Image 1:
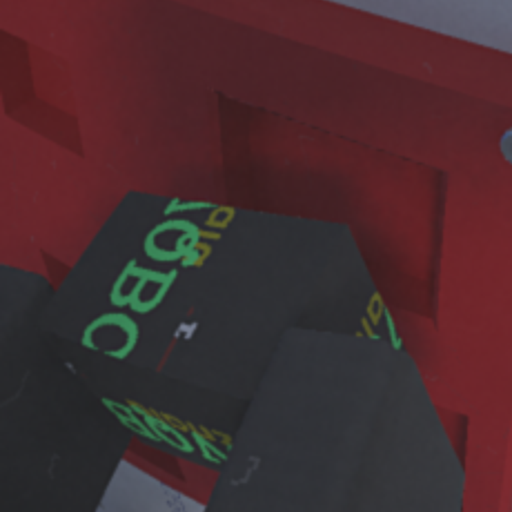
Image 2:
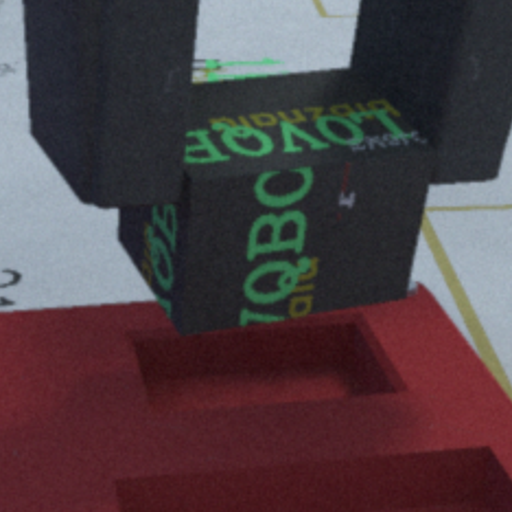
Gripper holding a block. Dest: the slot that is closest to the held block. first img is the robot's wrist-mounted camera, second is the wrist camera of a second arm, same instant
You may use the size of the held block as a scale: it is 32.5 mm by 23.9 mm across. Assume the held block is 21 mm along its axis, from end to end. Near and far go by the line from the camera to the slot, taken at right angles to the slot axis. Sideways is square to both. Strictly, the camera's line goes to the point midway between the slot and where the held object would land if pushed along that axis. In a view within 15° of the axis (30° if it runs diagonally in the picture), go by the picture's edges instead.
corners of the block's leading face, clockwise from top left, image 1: (129, 189), (347, 223), (411, 358), (209, 316)
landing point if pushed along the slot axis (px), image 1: (317, 217)
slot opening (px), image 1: (318, 215)
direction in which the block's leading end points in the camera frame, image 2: [-0.08, 0.70, 0.70]
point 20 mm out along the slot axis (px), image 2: (260, 220)
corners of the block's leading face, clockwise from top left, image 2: (117, 240), (329, 210), (406, 299), (180, 337)
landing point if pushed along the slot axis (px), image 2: (259, 360)
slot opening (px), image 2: (260, 359)
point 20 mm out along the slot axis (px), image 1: (237, 311)
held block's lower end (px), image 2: (259, 269)
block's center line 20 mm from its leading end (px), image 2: (276, 129)
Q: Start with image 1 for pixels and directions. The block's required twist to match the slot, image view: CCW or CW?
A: CW
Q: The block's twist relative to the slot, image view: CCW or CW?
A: CCW
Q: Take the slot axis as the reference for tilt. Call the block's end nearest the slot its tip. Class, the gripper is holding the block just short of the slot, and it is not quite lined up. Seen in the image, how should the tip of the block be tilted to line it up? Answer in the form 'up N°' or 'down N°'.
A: down 9°
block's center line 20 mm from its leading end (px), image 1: (192, 417)
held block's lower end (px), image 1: (265, 277)
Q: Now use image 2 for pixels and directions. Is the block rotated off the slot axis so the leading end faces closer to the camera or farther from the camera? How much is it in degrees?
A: farther, 10 degrees
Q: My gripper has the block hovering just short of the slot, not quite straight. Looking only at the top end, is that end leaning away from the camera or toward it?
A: Toward the camera.
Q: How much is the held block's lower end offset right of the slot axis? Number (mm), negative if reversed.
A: 0
